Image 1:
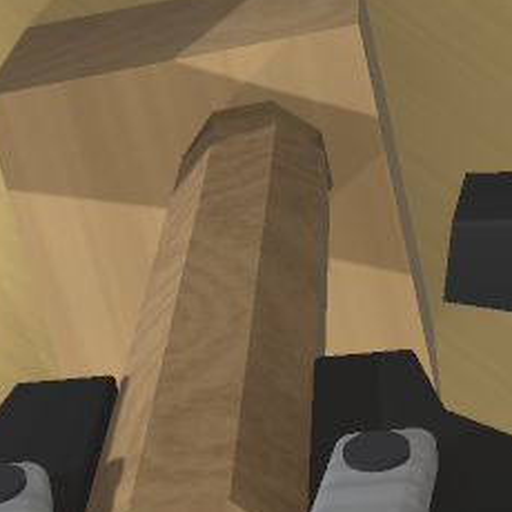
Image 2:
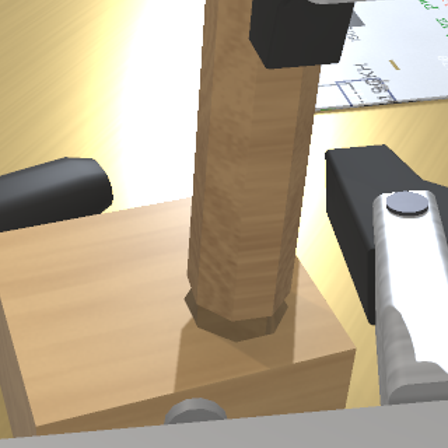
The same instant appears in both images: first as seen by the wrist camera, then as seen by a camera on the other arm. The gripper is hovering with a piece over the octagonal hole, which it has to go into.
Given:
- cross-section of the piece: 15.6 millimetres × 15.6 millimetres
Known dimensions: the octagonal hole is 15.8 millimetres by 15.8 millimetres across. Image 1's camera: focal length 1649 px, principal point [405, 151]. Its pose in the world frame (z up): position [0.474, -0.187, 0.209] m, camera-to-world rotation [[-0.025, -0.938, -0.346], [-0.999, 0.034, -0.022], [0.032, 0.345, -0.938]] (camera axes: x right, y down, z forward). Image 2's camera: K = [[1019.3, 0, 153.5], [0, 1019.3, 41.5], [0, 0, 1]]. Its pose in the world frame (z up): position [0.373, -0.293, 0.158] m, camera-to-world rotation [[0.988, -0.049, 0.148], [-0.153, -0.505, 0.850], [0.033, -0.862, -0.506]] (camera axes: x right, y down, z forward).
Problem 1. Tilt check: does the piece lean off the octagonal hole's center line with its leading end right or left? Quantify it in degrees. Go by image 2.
0.0°
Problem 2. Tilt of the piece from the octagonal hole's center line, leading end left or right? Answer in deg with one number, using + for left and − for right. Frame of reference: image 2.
0.0
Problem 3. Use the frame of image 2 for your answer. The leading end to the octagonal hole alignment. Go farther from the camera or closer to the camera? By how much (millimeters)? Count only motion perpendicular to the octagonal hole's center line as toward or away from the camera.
Closer, 0.1 mm
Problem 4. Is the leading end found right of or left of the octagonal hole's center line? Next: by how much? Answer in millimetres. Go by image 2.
Right, 0.1 mm
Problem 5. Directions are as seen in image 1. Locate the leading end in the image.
[255, 185]
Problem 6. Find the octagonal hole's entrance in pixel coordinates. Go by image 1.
[257, 171]
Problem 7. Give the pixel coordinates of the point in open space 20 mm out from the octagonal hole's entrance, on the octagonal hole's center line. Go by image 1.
[247, 243]
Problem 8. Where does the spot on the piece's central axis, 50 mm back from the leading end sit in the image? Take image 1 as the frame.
[222, 411]
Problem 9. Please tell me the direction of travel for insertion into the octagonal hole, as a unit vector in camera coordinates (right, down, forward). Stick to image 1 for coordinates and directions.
[-0.03, -0.35, 0.94]
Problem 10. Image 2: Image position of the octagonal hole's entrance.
[236, 302]
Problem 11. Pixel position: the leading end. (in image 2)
[238, 283]
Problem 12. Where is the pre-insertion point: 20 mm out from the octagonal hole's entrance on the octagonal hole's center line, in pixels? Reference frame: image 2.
[245, 207]
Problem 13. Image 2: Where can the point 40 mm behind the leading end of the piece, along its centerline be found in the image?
[259, 74]
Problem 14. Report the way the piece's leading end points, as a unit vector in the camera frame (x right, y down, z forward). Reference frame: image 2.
[-0.03, 0.86, 0.51]
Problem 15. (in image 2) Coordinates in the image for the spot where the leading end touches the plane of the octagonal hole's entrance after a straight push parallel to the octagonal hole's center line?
[236, 302]
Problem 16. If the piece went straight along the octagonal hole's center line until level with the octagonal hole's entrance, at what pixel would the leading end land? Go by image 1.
[257, 171]
